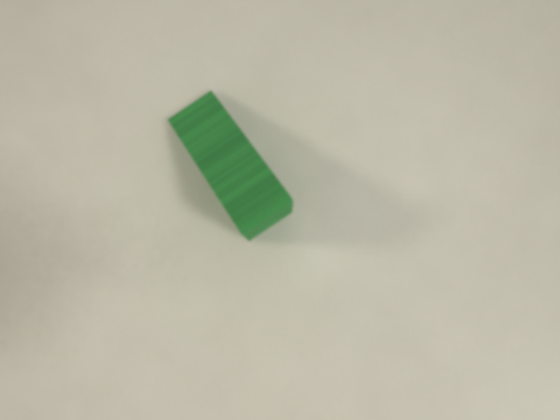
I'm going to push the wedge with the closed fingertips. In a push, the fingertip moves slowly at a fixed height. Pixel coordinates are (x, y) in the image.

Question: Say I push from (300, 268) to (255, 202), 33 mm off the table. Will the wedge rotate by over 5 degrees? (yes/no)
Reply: no
